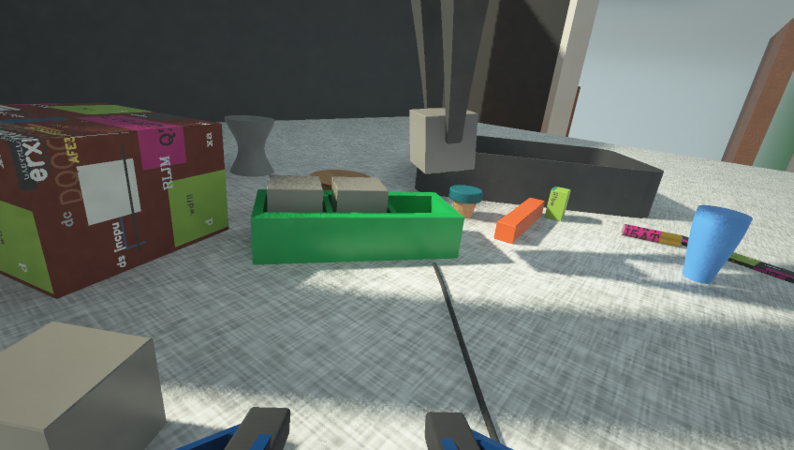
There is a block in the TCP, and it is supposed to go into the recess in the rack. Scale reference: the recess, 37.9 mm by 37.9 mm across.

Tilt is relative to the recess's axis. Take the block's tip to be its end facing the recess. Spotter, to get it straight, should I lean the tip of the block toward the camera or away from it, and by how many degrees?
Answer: Toward the camera, 3.8°
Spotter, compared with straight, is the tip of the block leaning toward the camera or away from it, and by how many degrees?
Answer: Away from the camera, 3.8°
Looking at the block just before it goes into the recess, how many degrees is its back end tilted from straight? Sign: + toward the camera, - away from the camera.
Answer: +3.8°
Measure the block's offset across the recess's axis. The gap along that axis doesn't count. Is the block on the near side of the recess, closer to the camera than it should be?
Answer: Yes
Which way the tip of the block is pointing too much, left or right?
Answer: It points too much to the right.
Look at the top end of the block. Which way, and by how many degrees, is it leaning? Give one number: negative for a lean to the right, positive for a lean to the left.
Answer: +6.4°
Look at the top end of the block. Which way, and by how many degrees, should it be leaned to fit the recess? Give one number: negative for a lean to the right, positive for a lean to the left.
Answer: -6.4°
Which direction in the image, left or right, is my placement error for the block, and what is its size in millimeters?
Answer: Right, 14 mm
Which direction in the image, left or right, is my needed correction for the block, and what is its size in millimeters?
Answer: Left, 14 mm
